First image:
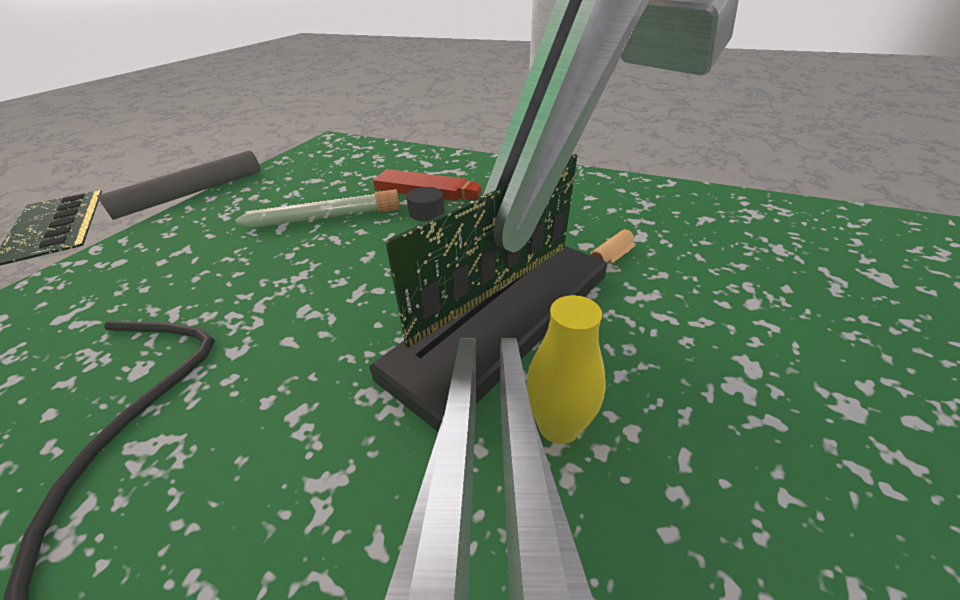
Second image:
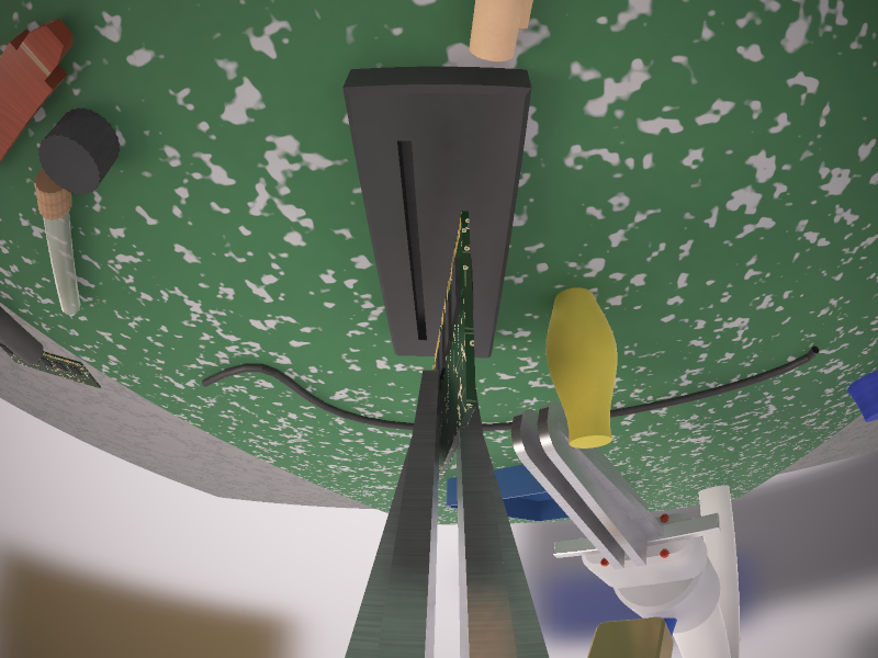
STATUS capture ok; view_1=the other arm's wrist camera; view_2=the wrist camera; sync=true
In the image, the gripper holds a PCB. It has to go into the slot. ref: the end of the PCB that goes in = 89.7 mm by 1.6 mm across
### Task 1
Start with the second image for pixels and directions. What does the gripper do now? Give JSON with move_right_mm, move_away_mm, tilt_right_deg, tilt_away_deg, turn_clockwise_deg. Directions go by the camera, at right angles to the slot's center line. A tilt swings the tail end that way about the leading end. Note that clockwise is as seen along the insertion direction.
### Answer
{"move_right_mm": -9.6, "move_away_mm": -7.3, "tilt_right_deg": -2, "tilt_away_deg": 0, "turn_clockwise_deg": -6}
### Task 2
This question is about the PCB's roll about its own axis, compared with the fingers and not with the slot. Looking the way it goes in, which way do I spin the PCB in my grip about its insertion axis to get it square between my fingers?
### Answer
Counterclockwise
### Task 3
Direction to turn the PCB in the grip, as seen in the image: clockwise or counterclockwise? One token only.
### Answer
counterclockwise
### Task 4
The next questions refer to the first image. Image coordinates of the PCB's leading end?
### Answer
[494, 291]
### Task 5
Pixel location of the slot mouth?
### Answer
[490, 298]
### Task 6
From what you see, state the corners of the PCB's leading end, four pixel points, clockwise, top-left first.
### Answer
[410, 343], [558, 250], [561, 251], [412, 345]
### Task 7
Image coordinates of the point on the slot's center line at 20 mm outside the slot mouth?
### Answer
[489, 262]
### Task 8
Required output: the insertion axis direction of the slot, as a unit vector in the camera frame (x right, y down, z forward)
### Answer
[0.04, 0.76, 0.64]
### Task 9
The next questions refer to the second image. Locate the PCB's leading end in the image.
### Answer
[444, 318]
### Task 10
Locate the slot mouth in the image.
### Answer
[415, 265]
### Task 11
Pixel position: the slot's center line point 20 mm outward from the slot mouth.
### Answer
[410, 321]
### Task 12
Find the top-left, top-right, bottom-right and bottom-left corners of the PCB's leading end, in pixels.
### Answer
[460, 217], [467, 217], [434, 378], [430, 377]
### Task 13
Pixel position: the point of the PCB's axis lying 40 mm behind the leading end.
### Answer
[443, 448]
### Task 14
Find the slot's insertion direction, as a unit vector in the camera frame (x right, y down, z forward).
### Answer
[0.04, -0.86, 0.52]
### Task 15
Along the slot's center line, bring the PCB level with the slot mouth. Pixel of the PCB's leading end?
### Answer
[445, 281]
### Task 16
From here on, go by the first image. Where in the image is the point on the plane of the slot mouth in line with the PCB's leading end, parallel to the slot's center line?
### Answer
[495, 316]
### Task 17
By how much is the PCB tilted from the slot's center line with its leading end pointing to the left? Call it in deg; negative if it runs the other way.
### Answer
1
